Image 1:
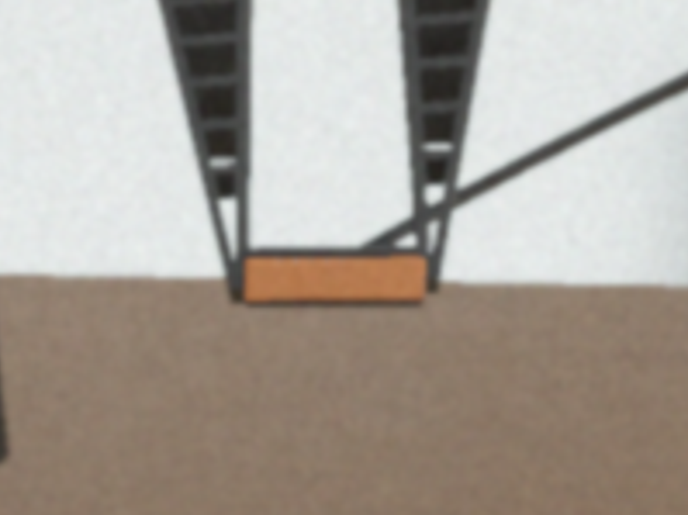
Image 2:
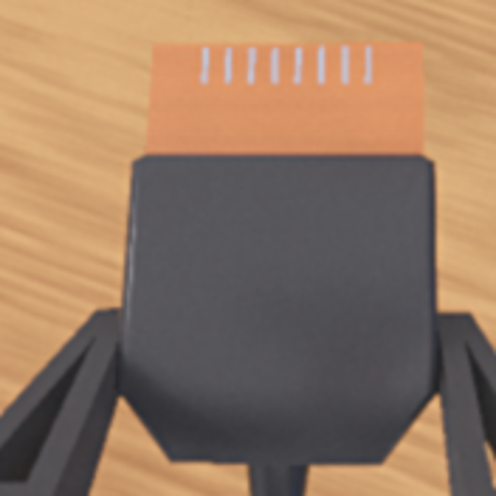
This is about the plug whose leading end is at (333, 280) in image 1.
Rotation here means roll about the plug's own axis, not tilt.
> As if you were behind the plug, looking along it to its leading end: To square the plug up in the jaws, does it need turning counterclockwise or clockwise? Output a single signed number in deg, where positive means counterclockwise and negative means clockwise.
-3

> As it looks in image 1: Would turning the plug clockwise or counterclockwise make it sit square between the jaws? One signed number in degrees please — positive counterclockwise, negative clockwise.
3

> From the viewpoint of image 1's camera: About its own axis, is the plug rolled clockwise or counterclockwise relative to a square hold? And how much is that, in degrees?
3° clockwise
